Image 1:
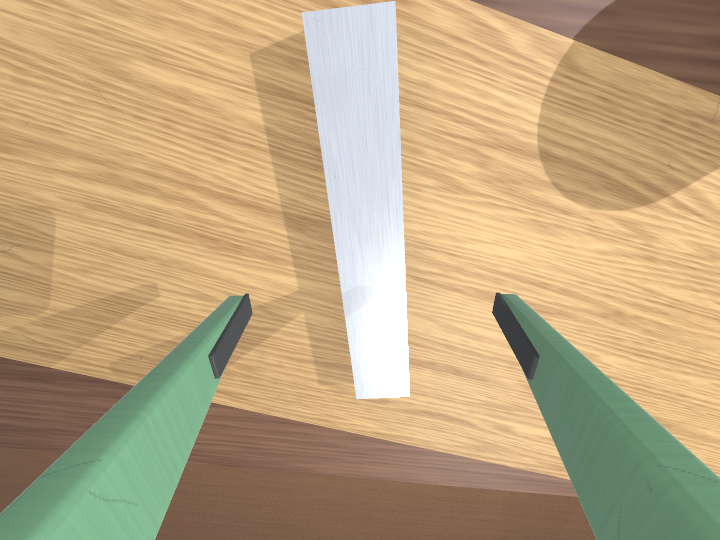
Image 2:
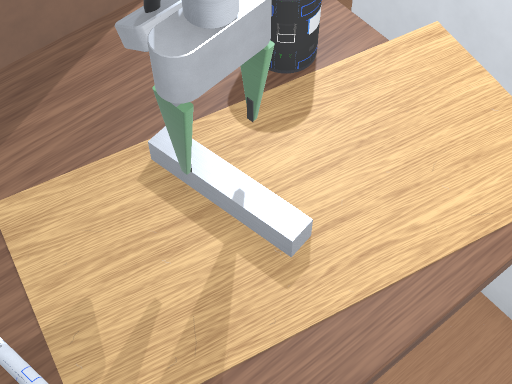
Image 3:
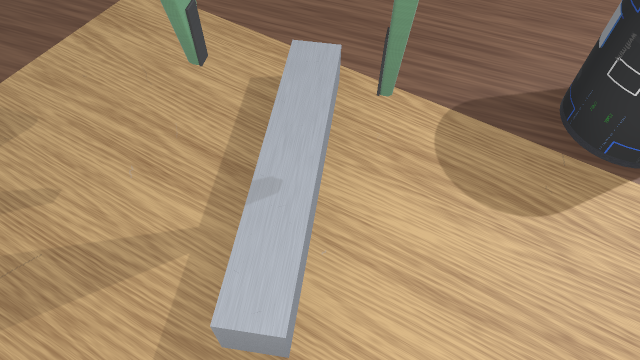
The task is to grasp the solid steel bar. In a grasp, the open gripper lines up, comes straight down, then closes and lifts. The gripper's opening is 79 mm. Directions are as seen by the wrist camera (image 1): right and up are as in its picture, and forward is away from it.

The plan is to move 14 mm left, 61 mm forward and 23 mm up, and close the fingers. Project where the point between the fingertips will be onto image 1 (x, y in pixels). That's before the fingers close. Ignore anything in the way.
(340, 244)

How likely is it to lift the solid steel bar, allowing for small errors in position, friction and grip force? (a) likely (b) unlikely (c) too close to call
a
